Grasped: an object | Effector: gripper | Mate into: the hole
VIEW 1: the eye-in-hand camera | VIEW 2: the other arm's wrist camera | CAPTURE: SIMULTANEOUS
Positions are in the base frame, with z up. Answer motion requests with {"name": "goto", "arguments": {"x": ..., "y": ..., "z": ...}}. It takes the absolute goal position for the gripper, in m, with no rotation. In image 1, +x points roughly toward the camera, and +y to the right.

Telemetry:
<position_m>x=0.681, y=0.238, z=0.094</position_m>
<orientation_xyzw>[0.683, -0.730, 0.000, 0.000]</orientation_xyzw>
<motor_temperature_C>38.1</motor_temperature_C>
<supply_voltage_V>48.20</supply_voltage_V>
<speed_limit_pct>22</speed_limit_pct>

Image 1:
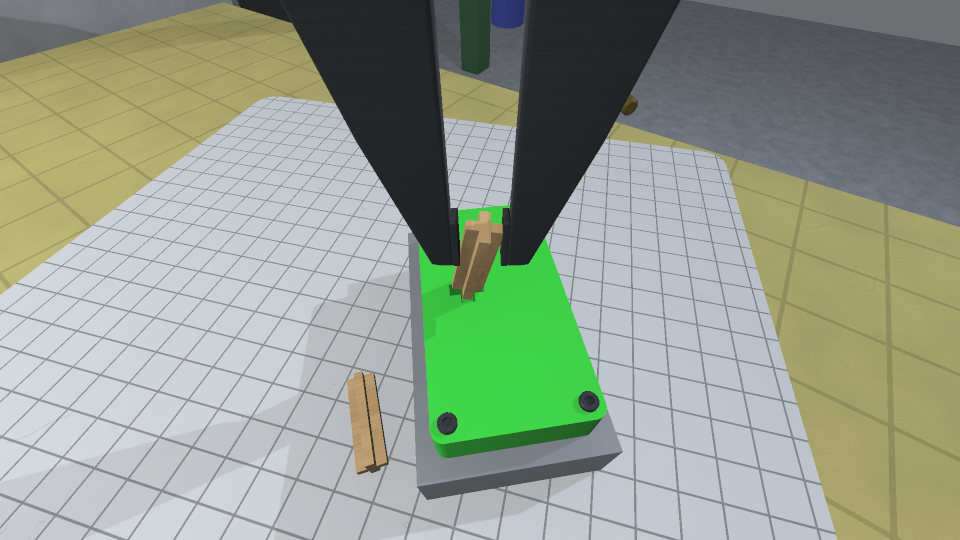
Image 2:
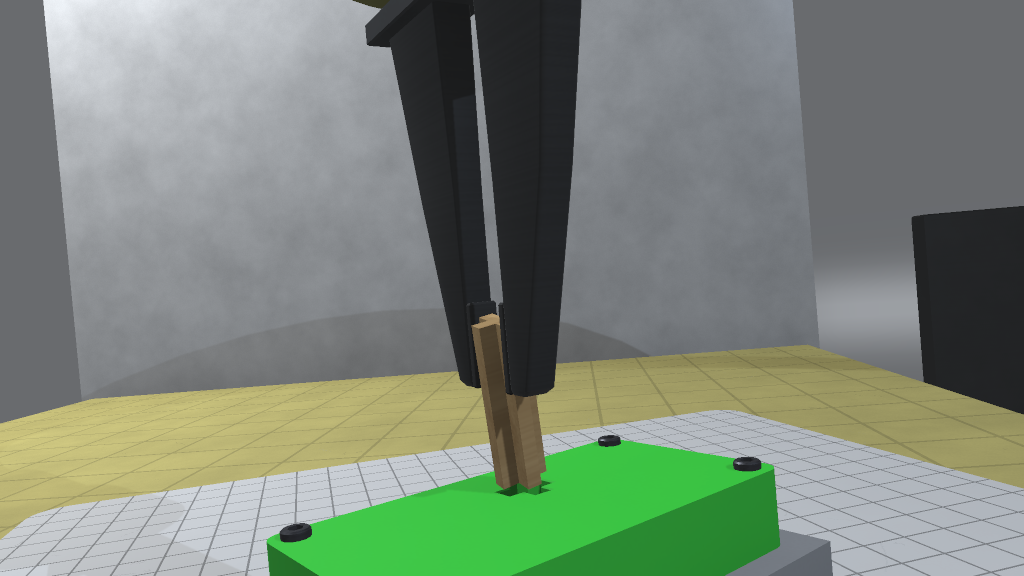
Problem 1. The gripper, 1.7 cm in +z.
{"name": "goto", "arguments": {"x": 0.681, "y": 0.238, "z": 0.111}}
